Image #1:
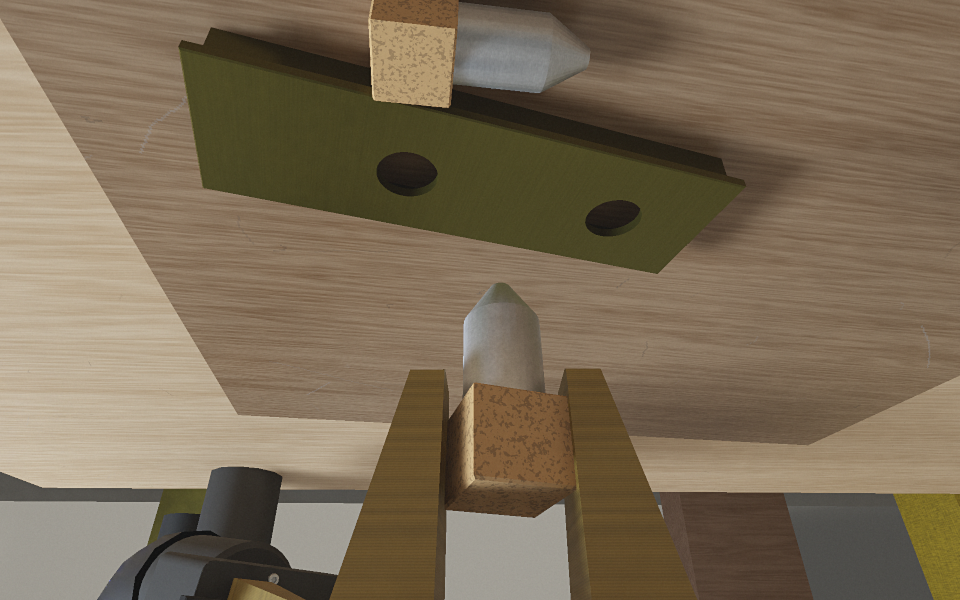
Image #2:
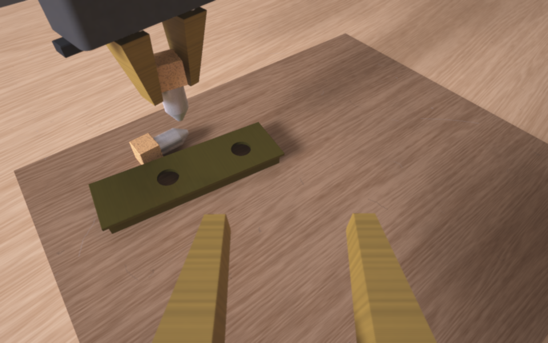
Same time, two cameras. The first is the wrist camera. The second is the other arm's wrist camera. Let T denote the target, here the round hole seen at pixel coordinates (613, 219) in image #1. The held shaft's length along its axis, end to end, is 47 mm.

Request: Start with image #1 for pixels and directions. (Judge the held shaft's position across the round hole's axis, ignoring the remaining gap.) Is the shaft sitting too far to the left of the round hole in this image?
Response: Yes
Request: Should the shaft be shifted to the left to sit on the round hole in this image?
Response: No
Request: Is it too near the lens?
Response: Yes
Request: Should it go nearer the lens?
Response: No
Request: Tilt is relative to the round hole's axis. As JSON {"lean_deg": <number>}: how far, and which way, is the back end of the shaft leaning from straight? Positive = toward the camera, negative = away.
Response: {"lean_deg": 4}
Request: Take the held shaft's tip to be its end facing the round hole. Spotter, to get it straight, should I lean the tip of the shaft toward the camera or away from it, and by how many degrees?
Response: Toward the camera, 4°
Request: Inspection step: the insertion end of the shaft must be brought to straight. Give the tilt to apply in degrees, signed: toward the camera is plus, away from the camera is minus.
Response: 4°
